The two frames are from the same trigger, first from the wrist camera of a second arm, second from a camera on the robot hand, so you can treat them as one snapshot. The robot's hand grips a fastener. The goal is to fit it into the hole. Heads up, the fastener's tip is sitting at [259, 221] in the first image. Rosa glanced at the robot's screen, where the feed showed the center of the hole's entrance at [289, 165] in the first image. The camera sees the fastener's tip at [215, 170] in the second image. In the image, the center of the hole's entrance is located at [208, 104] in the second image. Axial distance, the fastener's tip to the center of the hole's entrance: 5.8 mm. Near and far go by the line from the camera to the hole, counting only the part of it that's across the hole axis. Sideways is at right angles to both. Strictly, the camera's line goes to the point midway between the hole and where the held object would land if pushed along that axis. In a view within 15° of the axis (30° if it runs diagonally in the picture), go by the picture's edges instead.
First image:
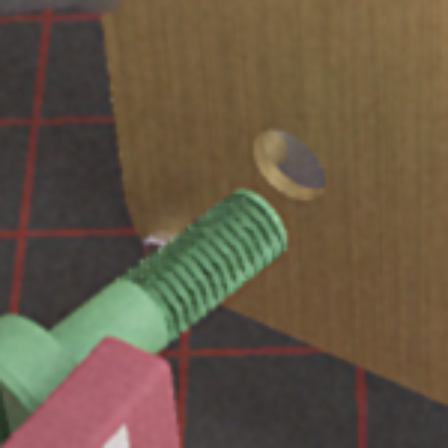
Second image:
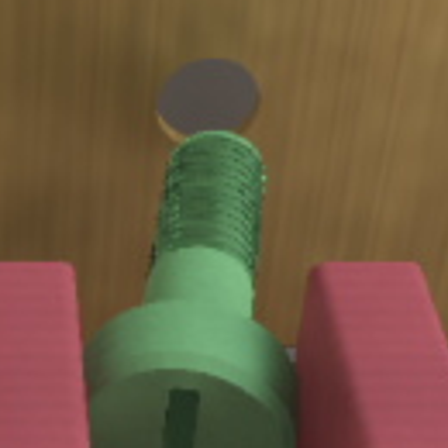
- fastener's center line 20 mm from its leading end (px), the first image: [112, 335]
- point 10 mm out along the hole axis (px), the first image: [232, 226]
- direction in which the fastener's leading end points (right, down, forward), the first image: [0.68, -0.57, 0.46]
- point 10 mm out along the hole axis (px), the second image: [222, 169]
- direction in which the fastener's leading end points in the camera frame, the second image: [0.18, -0.64, 0.74]
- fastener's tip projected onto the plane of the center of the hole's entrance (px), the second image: [207, 133]
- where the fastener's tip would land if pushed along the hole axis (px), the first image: [291, 186]

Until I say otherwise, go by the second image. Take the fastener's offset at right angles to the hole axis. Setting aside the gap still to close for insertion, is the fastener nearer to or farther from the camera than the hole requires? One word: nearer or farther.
farther

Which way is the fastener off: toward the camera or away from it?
Away from the camera, 3 mm.

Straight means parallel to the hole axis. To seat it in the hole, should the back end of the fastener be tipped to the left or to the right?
right

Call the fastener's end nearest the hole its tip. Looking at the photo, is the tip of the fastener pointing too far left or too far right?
It's pointing too far right.
